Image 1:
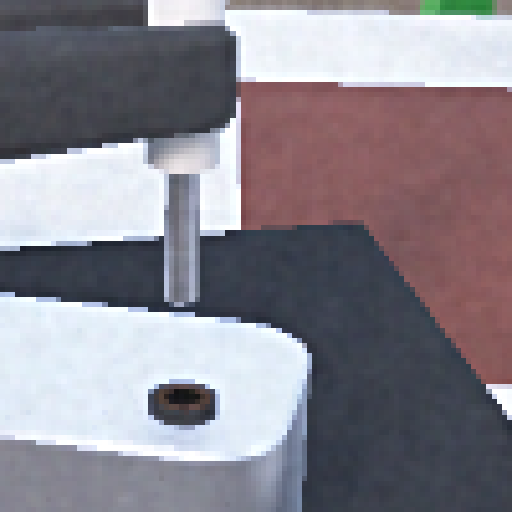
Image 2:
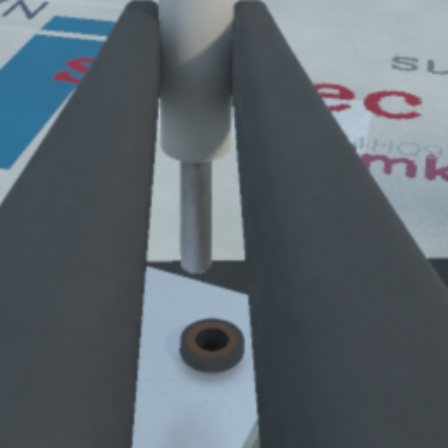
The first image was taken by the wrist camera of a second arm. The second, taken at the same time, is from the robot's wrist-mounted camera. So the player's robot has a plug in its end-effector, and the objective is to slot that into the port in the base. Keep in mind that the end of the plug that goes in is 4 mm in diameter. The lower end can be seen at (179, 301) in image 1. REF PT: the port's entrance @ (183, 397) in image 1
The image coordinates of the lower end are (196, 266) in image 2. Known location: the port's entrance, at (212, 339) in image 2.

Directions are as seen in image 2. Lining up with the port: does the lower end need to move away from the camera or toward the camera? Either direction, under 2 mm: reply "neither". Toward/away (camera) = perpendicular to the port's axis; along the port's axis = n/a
neither

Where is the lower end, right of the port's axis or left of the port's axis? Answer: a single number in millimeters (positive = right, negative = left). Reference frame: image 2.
-2.1

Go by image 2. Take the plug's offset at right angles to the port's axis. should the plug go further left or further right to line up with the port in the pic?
further right

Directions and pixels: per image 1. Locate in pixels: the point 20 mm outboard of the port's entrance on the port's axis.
(187, 246)

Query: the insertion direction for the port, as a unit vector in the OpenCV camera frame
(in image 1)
[-0.03, 0.84, 0.55]

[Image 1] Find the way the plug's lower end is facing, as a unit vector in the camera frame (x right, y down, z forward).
[-0.03, 0.84, 0.55]

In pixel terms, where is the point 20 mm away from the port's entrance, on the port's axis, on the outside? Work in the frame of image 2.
(213, 212)

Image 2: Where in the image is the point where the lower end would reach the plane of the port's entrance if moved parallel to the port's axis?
(196, 341)

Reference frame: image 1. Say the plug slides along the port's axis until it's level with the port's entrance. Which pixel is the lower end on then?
(177, 389)
